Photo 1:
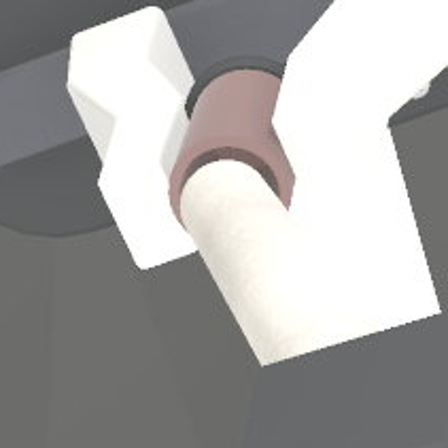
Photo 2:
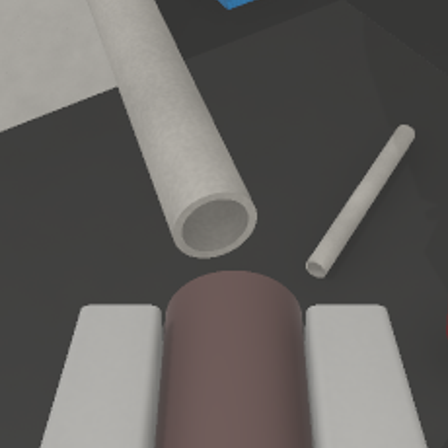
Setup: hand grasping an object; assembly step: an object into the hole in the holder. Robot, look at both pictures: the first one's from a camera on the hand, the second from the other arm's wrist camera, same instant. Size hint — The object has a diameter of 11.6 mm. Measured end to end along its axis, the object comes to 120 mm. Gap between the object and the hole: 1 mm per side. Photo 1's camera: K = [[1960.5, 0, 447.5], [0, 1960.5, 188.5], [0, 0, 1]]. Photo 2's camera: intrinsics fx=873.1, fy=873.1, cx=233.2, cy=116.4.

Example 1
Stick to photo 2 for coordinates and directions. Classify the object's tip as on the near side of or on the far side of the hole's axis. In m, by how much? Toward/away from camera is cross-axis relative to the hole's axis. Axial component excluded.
0.003 m to the near side
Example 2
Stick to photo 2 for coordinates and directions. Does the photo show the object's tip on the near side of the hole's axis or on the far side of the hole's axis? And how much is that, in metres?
0.003 m to the near side
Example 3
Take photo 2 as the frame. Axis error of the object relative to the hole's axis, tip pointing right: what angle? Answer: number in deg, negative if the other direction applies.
18
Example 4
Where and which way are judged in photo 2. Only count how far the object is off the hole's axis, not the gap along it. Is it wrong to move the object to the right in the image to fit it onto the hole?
No
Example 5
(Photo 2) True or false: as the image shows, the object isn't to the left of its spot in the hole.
False
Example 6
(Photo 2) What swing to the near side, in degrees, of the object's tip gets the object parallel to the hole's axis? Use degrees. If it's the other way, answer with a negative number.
3
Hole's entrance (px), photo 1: (229, 193)
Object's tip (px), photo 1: (225, 204)
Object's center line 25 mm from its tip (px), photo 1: (258, 254)
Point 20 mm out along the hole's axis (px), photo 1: (212, 255)
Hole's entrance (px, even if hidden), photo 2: (233, 320)
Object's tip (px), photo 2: (215, 225)
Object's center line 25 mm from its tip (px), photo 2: (169, 116)
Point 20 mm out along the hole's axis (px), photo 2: (233, 213)
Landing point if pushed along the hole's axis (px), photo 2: (213, 300)
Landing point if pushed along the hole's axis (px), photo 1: (236, 165)
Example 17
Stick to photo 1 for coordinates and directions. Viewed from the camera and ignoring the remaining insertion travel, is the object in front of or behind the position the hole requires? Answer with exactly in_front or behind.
in_front
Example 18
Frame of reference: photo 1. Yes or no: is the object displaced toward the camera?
Yes
